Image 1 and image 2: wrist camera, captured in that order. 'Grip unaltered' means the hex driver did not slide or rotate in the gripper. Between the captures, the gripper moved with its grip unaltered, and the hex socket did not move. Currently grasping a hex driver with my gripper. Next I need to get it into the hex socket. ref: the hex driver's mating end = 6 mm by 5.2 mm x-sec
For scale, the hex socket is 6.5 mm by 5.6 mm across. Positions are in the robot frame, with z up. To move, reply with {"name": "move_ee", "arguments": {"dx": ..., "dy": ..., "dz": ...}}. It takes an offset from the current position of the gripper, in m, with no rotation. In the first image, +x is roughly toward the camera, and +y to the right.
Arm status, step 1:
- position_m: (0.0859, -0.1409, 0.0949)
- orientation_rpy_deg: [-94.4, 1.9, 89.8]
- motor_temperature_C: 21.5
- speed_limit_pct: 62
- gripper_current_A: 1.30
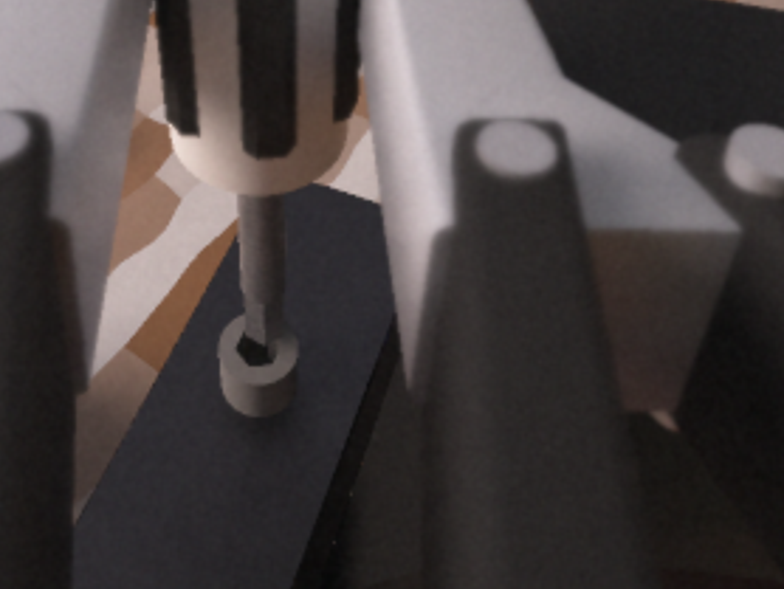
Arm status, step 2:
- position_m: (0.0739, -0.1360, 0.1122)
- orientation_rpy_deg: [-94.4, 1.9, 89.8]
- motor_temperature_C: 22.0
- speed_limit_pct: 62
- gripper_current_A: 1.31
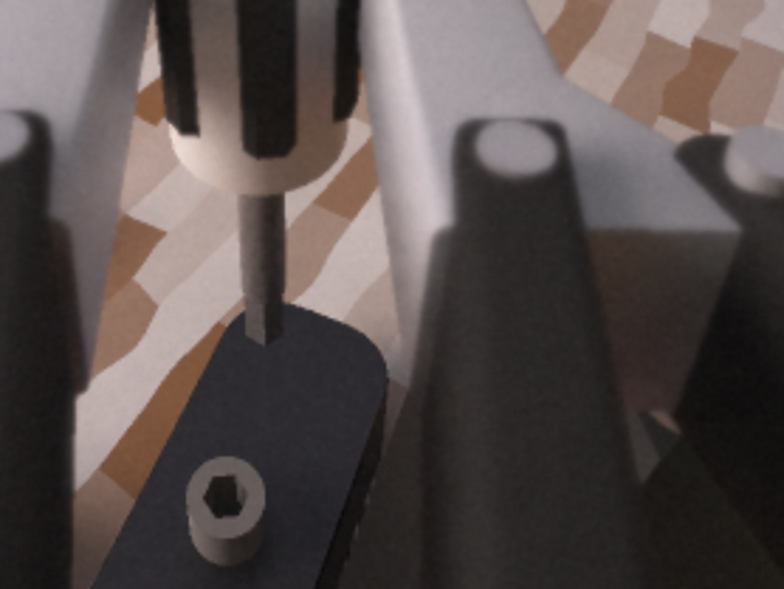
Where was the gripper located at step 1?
(0.0859, -0.1409, 0.0949)
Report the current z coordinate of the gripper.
0.1122
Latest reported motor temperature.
22.0 C
